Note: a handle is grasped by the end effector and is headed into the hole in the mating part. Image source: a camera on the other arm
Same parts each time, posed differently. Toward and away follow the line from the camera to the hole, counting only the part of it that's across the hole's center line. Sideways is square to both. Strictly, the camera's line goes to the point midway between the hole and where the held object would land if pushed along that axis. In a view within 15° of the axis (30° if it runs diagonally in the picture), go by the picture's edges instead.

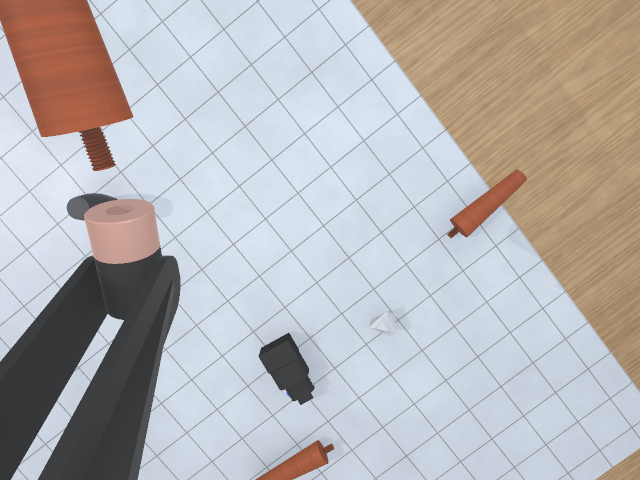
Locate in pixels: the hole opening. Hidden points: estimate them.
[119, 209]

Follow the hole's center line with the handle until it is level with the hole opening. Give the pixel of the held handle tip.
[113, 210]

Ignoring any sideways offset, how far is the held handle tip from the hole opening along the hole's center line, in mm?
12.2 mm

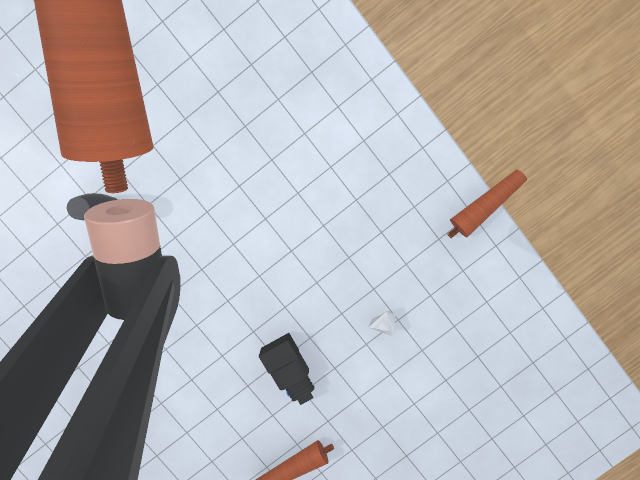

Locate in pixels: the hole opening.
[119, 209]

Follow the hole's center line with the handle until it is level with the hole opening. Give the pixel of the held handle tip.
[120, 209]

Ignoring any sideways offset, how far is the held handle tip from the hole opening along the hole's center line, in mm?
5.8 mm

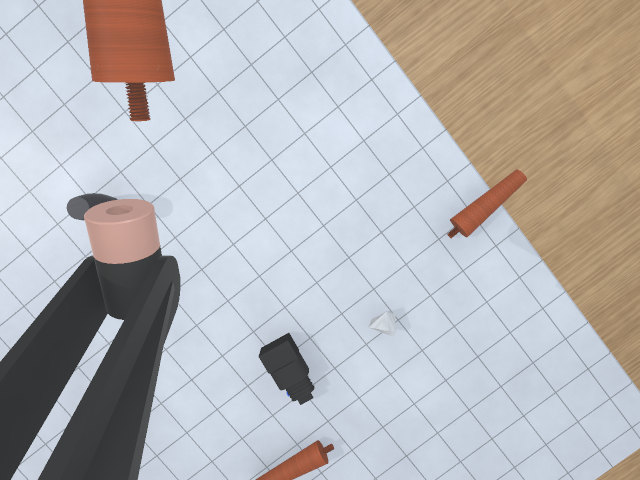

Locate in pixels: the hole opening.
[119, 209]

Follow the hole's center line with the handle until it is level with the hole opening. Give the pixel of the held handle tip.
[151, 187]

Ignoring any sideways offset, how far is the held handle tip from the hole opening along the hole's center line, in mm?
21.0 mm

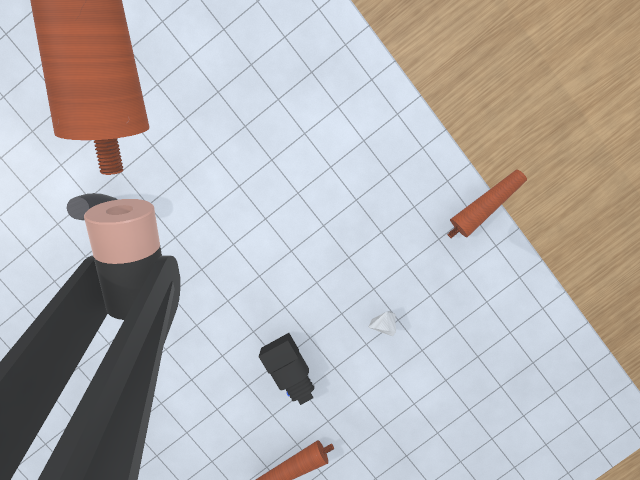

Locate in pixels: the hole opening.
[119, 209]

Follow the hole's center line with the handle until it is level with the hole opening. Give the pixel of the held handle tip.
[119, 209]

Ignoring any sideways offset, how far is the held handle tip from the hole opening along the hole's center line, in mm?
11.0 mm

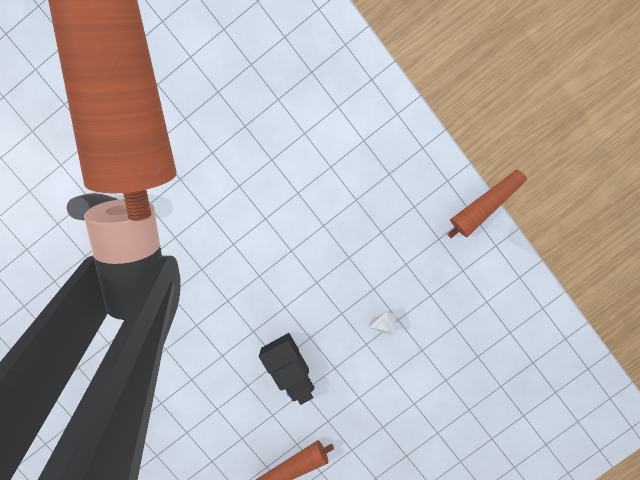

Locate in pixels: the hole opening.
[119, 209]

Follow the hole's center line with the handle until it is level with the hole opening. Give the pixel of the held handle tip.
[140, 217]

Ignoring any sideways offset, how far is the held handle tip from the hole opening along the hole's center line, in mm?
0.2 mm

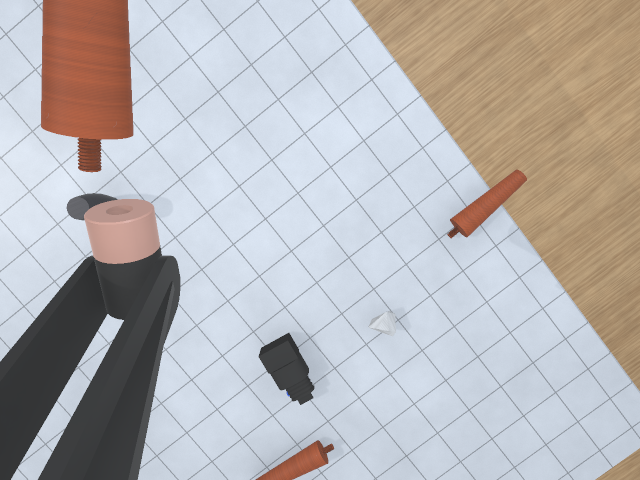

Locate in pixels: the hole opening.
[119, 209]

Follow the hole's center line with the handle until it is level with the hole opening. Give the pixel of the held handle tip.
[97, 202]

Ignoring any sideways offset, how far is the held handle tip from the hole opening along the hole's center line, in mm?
9.8 mm

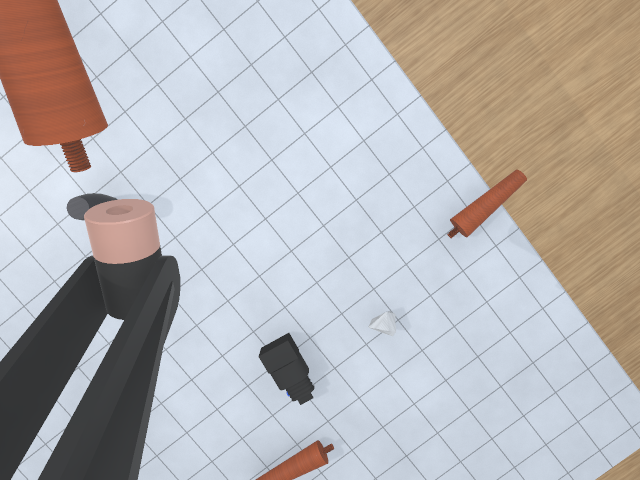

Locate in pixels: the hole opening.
[119, 209]

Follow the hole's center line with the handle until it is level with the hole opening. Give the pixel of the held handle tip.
[86, 191]

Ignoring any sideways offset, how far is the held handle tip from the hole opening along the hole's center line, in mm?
7.3 mm

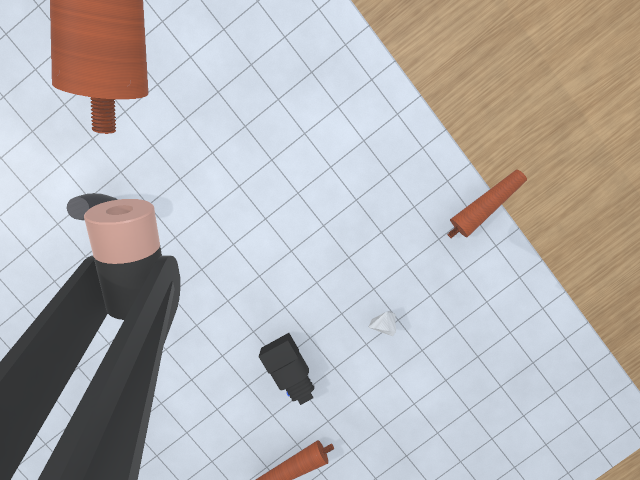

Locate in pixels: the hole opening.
[119, 209]

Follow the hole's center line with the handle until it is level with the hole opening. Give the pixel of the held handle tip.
[118, 202]

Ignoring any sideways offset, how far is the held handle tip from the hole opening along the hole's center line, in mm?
20.8 mm
